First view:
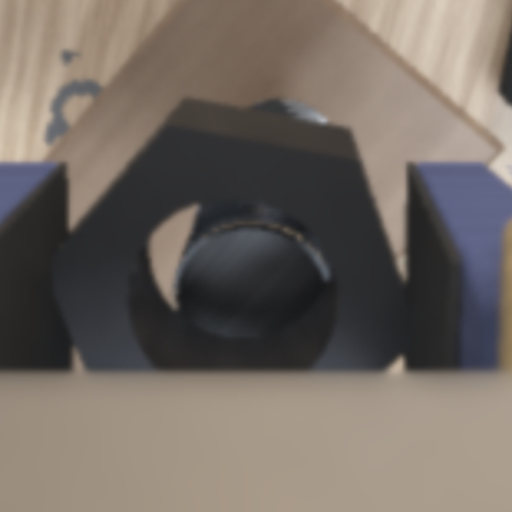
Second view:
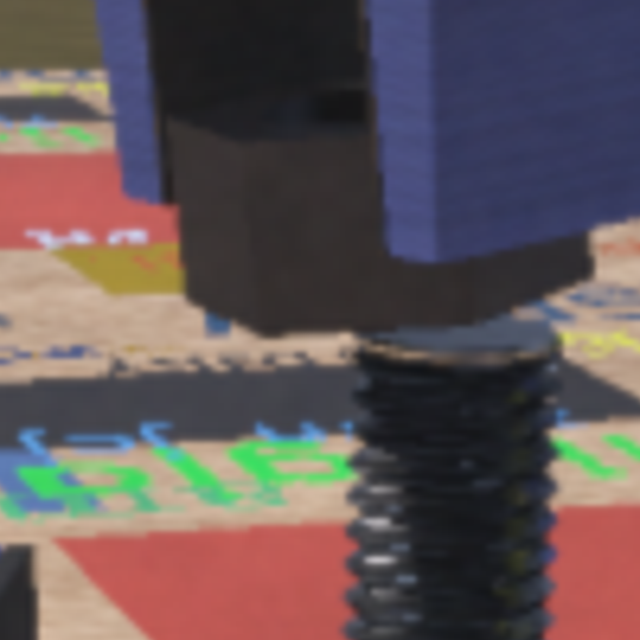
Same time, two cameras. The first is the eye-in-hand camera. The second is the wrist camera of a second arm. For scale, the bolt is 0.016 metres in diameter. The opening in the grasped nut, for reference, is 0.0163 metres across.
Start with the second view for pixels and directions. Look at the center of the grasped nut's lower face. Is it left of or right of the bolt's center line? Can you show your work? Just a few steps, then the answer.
Leading end at (389, 292), bolt at (457, 328)
Gap along the axis ≈ 3.3 mm
Pushed straight on, it lands at (387, 337)
Its miss has a component of 69.8 px left
Scale that way ≈ 13.86 px/mm
Offset = 69.8 / 13.86 = 5.0 mm
Answer: Left

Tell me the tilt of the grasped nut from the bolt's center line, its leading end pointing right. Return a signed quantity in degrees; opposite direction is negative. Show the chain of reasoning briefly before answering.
Leading end at (389, 292)
10 mm back along its center line: (377, 155)
If it were straight, that would be at (393, 154)
The difference has a component of 15.9 px left
At about 14.14 px/mm, that's 15.9 / 14.14 = 1.1 mm
Its rear end leans asin(1.1 / 10) = 6° that way, so its leading end points right
Answer: 6

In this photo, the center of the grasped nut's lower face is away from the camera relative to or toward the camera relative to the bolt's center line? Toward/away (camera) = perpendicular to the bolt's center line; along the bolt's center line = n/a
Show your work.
The second view: leading end at (389, 292), bolt at (457, 328)
The first view: leading end at (241, 250), bolt at (252, 301)
Let g be the gap along the axis, d the offset away from the second view's camera, and s the offset to the right in the second view
s ≈ -5.0 mm
In the second view it looks 2.4 mm out along the axis: 0.98 g + 0.19 d = 2.4
In the first view it looks -1.8 mm across the axis (right is positive): 0.91 d - 0.41 s = -1.8
Solving: g = 3.3 mm, d = -4.2 mm
Answer: Toward

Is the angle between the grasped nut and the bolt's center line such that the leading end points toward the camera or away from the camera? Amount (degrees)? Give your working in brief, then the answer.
If it were straight, the grasped nut would be seen about 79° from end-on
It's seen about 78° from end-on
Its rear end leans 79 - 78 = 1° toward the camera, so its leading end points away from the camera
Answer: Away, 1°
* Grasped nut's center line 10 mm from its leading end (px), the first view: (235, 286)
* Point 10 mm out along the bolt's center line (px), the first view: (242, 353)
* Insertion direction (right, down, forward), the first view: [0.04, -0.26, 0.97]
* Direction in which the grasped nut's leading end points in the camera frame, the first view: [0.00, -0.15, 0.99]
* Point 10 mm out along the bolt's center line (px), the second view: (462, 192)
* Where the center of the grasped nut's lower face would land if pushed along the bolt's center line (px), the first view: (245, 236)

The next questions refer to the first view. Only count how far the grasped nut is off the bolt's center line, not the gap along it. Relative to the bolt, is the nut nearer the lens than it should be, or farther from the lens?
Nearer

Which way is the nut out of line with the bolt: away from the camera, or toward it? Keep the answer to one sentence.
It is out of line toward the camera.
